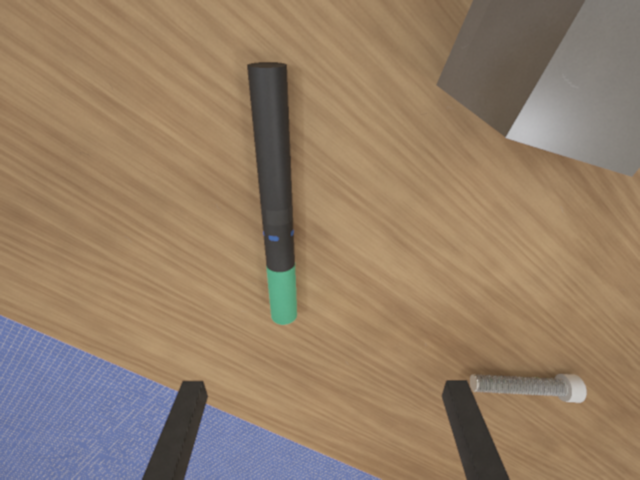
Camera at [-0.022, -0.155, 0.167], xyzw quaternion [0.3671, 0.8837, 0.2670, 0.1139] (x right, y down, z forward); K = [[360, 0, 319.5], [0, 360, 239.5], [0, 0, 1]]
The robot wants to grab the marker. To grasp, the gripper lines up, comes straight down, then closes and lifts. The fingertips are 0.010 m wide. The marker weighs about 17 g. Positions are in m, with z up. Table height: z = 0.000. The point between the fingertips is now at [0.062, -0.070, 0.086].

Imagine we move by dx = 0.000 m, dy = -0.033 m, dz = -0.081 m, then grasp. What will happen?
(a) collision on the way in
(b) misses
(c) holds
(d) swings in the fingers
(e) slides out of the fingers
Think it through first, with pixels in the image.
Open fingertips: [194, 222] and [363, 221]
Their height above the table: 0.006 m
Way in: clear.
The fingers overlap it by 0.010 m from their tips.
Width at the pads: 0.015 m
Once gripped, the pads press on it head-on.
Weight: about 17 g
Center of mass: [277, 217], 0.004 m horizontally from the middle of where it's gripped
The pads can hold that.
Answer: c

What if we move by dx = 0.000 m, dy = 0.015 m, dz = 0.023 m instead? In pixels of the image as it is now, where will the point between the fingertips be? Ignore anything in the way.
[355, 469]
